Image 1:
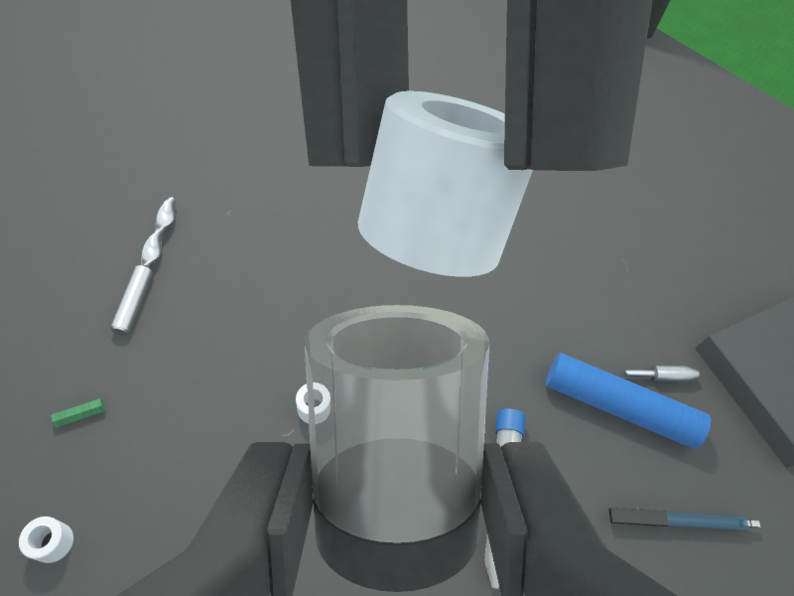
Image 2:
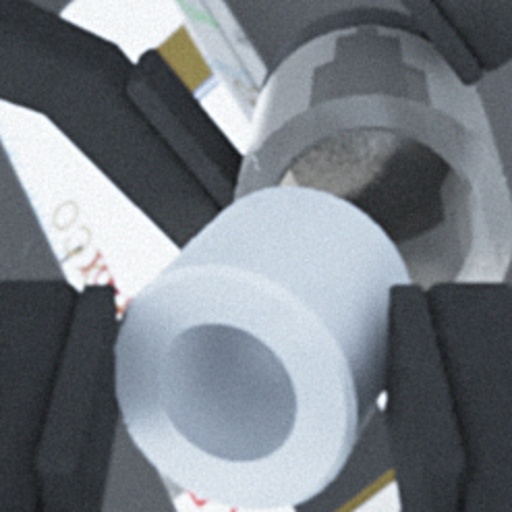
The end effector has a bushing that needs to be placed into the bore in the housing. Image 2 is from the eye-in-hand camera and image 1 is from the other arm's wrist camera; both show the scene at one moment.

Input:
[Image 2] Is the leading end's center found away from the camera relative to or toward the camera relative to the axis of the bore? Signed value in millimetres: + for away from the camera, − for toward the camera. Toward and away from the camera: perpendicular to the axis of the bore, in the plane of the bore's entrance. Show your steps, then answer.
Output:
Image 2: leading end at (302, 296), bore at (372, 229)
Image 1: leading end at (429, 238), bore at (397, 337)
Let g be the gap along the axis, d the offset away from image 2's camera, and s the offset to the right in image 2
s ≈ -5.8 mm
In image 2 it looks 5.1 mm out along the axis: 0.4 g + 0.92 d + 0.06 s = 5.1
In image 1 it looks 12.5 mm out along the axis: 0.92 g + 0.32 d + 0.25 s = 12.5
Solving: g = 15.4 mm, d = -0.8 mm
=> -0.8
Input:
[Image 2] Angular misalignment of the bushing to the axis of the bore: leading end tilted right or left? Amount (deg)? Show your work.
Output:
Leading end at (302, 296)
10 mm back along its center line: (256, 354)
If it were straight, that would be at (297, 358)
The difference has a component of 40.8 px left
At about 13.74 px/mm, that's 40.8 / 13.74 = 3.0 mm
Its rear end leans asin(3.0 / 10) = 17° that way, so its leading end points right
=> Right, 17 degrees
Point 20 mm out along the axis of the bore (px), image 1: (397, 196)
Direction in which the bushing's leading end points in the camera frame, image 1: [-0.24, 0.84, 0.49]
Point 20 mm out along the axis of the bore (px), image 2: (375, 334)
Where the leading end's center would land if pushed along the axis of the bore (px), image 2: (309, 219)
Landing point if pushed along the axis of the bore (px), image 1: (427, 349)
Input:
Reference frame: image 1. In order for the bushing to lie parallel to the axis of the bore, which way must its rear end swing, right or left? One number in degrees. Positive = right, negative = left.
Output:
-14
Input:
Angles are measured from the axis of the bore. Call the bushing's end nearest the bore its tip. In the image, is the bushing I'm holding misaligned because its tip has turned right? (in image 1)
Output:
No
